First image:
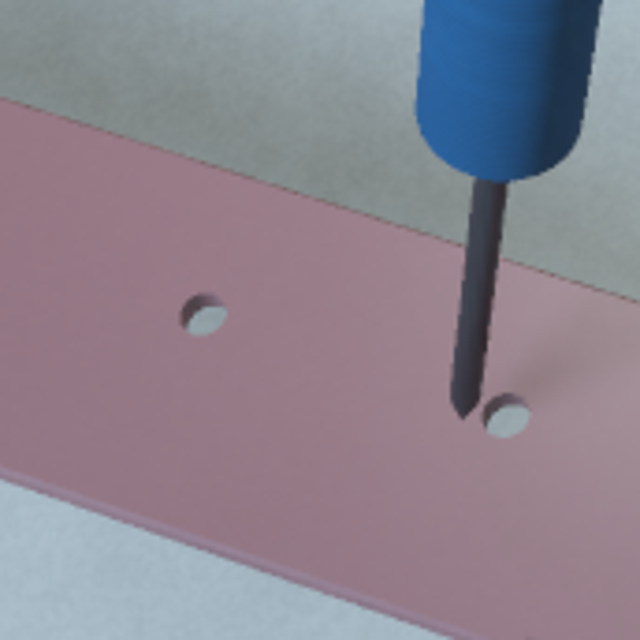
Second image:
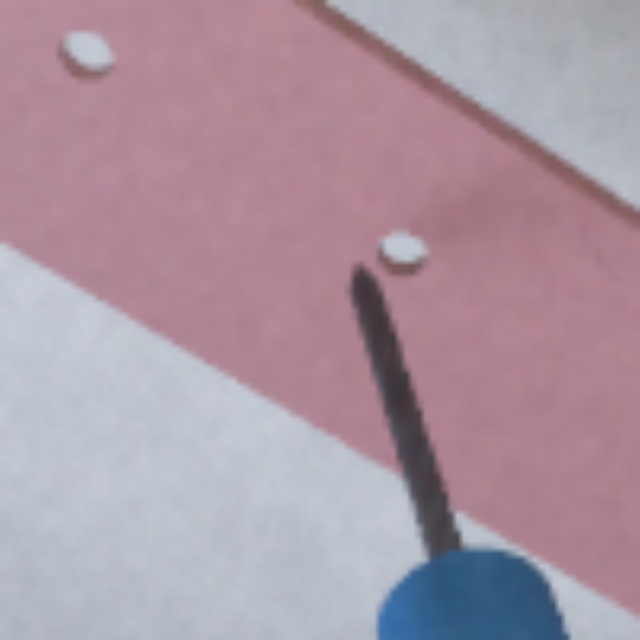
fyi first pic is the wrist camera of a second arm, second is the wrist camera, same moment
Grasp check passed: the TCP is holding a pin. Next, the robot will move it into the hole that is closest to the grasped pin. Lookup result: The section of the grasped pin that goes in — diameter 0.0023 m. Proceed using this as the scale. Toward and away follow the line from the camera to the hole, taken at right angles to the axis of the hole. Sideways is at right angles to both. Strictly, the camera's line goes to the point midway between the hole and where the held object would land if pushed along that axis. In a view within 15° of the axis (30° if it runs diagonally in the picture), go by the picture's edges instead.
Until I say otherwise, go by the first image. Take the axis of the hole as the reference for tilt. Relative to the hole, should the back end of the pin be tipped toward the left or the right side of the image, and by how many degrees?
Toward the left side, 15 degrees
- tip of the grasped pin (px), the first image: (462, 418)
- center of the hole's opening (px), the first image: (505, 415)
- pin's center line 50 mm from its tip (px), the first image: (510, 19)
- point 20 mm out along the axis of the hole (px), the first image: (449, 290)
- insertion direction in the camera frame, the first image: [0.06, 0.46, 0.89]
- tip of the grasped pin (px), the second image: (357, 264)
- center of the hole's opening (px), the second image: (402, 255)
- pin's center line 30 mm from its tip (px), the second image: (433, 514)
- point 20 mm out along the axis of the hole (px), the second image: (372, 414)
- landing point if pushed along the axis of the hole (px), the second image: (359, 254)
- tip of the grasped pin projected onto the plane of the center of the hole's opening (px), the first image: (466, 426)

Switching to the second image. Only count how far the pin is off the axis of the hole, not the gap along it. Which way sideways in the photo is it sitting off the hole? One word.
left

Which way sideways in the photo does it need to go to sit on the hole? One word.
right
